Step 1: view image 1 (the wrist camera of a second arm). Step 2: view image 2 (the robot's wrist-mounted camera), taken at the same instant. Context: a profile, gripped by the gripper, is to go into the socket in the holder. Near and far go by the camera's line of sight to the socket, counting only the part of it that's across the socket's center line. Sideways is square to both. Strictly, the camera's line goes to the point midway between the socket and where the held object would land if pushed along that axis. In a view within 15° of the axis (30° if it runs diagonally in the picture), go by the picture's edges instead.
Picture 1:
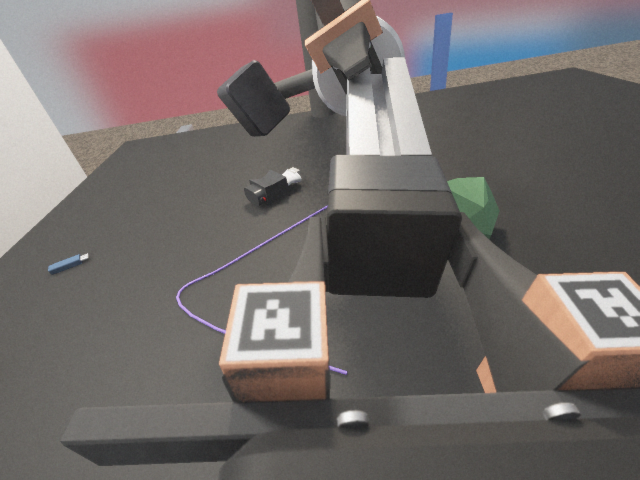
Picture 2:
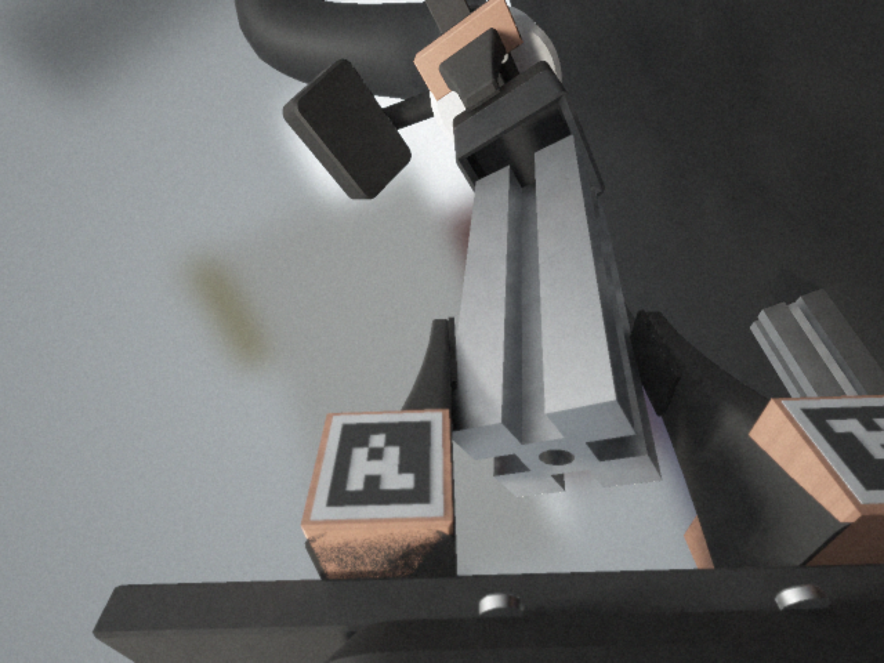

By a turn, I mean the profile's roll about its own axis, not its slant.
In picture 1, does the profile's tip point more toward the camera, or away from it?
Toward
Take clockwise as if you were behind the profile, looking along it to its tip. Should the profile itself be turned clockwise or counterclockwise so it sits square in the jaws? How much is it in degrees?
Clockwise, 30 degrees
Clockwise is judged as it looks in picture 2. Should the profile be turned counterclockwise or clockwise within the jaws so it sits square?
Clockwise
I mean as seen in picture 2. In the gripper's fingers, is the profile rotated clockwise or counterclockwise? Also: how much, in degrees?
Counterclockwise, 30 degrees
